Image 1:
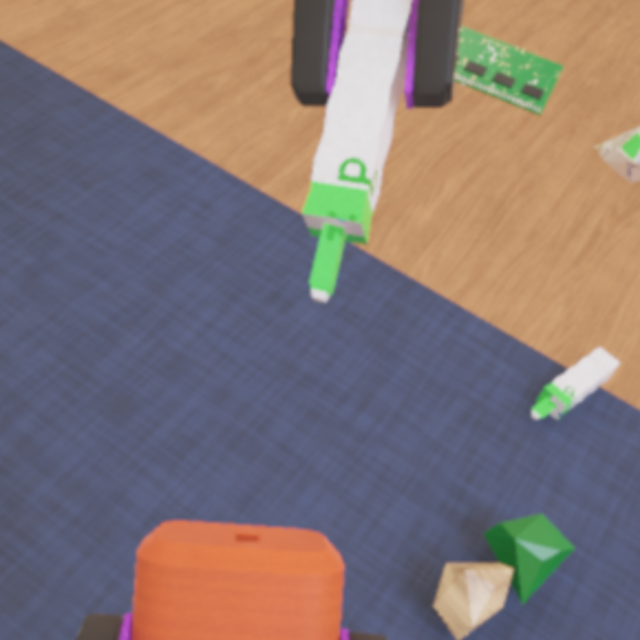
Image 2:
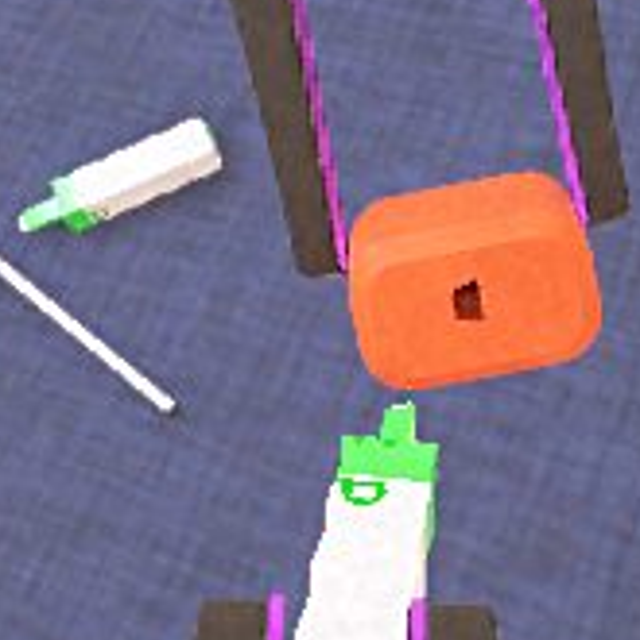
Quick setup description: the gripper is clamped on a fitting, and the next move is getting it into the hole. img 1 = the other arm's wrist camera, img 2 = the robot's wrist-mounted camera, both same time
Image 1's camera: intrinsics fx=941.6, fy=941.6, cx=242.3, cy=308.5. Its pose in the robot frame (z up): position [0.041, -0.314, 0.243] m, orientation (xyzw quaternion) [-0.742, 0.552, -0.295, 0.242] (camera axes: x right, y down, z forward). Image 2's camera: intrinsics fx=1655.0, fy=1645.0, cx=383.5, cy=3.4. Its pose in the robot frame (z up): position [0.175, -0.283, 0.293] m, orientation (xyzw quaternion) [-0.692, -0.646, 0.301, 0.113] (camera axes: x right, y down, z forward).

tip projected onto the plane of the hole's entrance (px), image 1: x=302, y=546
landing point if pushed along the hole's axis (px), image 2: x=397, y=289
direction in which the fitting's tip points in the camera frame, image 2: [0.13, -0.38, 0.92]
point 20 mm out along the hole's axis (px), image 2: x=479, y=382
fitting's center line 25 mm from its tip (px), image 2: x=361, y=628
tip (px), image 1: x=319, y=300

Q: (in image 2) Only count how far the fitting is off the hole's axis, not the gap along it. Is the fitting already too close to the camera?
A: Yes

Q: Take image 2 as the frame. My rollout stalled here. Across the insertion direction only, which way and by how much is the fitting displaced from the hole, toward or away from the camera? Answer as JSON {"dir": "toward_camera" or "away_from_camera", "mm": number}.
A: {"dir": "toward_camera", "mm": 2.3}
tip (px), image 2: x=402, y=413

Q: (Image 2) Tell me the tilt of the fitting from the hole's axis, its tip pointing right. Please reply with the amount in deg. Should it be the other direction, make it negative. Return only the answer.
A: 9
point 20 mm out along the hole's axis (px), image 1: x=258, y=377
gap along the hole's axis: 30.1 mm
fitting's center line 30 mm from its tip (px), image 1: x=370, y=78
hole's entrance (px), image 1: x=248, y=537
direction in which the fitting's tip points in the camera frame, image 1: [-0.24, 0.95, -0.19]

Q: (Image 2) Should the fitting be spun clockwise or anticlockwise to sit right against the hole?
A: anticlockwise

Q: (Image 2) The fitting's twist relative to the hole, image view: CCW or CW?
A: CW

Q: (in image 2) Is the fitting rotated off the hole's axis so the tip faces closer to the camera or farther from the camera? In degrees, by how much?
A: closer, 11°

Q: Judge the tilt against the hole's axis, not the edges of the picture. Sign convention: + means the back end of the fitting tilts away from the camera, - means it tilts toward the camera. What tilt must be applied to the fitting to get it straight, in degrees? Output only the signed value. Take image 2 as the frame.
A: -11
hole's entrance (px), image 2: x=467, y=303

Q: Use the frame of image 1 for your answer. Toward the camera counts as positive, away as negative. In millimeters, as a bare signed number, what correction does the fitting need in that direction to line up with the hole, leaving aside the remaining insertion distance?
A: -2.7

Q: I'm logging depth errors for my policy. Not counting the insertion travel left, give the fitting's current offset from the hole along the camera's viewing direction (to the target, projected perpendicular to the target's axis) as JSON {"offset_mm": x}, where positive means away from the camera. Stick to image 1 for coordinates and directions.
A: {"offset_mm": -2.7}
